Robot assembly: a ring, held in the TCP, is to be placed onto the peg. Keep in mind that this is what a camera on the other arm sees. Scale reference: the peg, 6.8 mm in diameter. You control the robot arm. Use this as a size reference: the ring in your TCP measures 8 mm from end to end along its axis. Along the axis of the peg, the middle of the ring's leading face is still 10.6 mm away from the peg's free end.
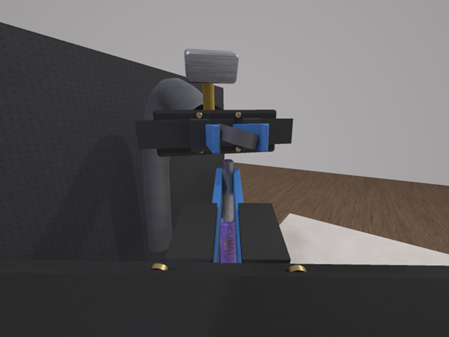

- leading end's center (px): (235, 143)
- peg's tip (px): (227, 160)
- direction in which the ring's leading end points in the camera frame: [-0.27, 0.94, 0.23]
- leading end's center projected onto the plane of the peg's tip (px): (235, 161)
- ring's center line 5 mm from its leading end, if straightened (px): (235, 133)

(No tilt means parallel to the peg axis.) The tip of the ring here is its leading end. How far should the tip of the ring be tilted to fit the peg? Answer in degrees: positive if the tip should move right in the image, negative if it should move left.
+16.3°

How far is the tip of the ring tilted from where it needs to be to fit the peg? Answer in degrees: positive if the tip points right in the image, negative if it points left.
-16.3°

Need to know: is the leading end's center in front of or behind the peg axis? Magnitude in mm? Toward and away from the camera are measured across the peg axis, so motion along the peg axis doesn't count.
Unclear from this view: somewhere between 7 mm in front and 5 mm behind. A closer look or another angle would help.

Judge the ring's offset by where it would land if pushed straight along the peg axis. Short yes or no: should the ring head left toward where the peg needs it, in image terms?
Yes

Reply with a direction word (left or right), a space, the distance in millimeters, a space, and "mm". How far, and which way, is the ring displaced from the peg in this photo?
right 4 mm

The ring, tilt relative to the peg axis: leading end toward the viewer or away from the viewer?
toward

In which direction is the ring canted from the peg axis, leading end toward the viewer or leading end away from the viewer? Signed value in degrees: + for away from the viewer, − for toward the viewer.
-2.6
